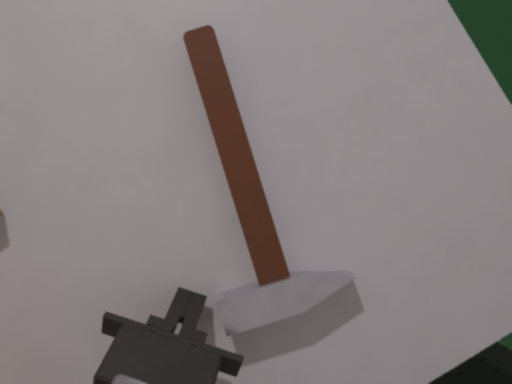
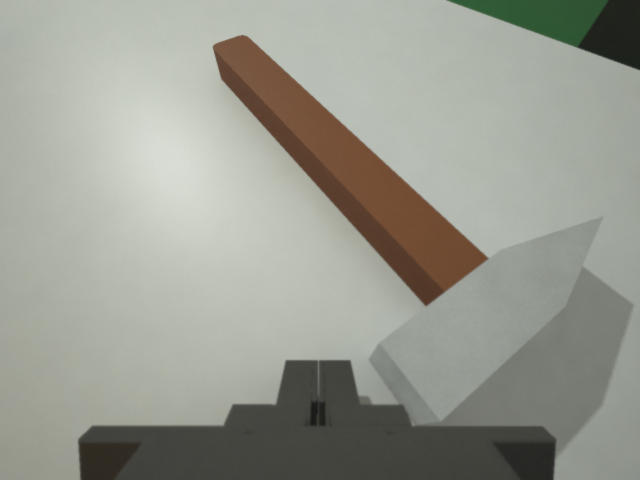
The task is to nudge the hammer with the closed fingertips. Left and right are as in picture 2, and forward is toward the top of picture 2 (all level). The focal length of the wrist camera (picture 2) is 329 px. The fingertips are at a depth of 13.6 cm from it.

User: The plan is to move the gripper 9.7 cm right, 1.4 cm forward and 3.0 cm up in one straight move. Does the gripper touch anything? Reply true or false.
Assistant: true

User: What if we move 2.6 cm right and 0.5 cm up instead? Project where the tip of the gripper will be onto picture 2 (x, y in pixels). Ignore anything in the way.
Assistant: [381, 367]

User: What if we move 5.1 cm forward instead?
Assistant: [318, 259]
